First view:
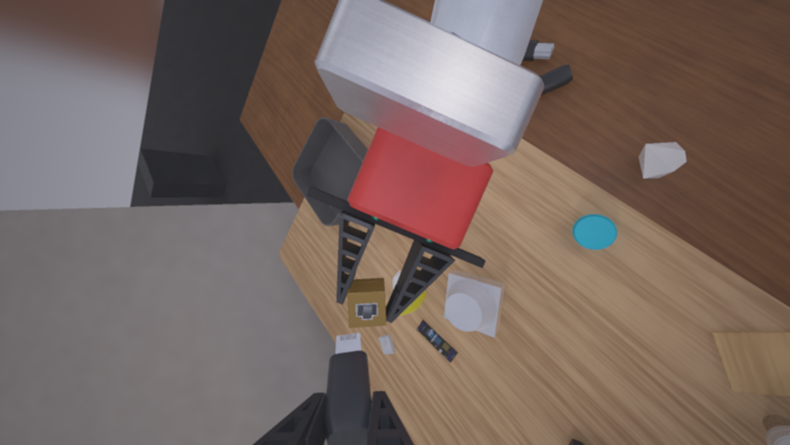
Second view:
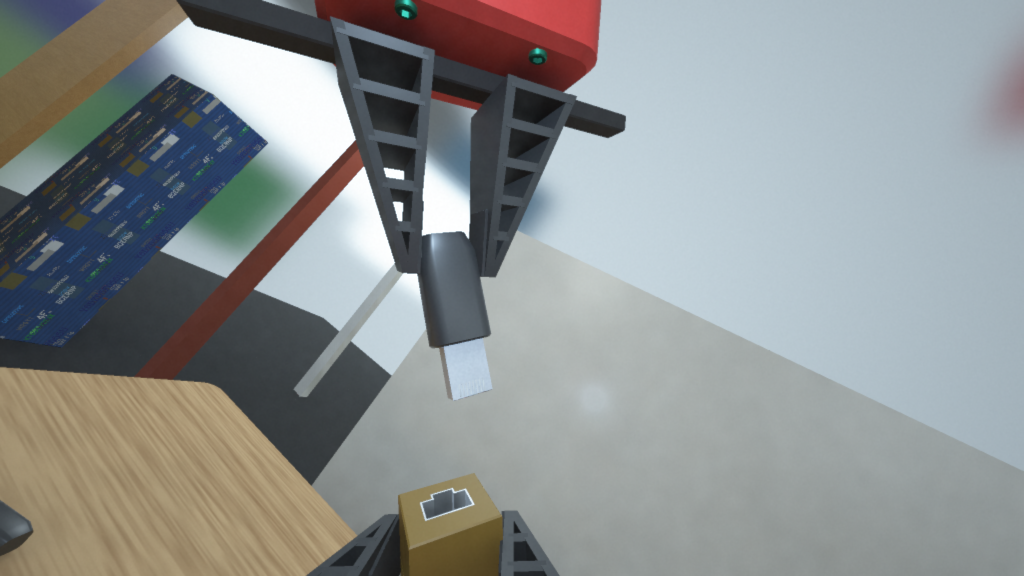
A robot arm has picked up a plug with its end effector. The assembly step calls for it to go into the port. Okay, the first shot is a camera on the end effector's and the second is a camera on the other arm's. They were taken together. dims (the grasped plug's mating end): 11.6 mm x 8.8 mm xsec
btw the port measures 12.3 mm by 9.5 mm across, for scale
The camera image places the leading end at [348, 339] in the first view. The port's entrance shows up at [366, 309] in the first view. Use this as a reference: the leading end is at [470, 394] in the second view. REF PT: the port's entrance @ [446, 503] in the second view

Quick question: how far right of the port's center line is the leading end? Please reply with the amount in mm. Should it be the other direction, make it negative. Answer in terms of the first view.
-8

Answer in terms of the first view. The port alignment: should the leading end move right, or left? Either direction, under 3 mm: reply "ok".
Right

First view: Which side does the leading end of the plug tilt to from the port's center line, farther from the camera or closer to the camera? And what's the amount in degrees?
Closer, 8°

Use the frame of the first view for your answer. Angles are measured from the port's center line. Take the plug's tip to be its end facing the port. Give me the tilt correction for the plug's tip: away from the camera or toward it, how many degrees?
Away from the camera, 8°

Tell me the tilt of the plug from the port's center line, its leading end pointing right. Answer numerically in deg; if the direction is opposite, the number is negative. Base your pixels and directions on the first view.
-7

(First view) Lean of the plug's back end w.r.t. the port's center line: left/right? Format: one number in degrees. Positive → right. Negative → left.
7

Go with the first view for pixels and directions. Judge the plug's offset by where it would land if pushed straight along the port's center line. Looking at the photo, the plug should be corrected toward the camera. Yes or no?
Yes

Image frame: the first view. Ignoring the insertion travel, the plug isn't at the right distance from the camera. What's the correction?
Bring it closer to the camera.
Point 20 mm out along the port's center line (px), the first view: [365, 328]
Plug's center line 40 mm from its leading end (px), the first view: [349, 420]
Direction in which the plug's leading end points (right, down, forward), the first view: [-0.18, -0.26, 0.95]
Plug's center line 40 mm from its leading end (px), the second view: [445, 259]
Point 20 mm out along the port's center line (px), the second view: [444, 429]
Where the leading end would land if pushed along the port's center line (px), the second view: [474, 493]
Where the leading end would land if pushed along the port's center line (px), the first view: [353, 312]

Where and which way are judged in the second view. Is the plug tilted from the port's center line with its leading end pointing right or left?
Right

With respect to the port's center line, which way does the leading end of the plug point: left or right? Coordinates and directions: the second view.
Right
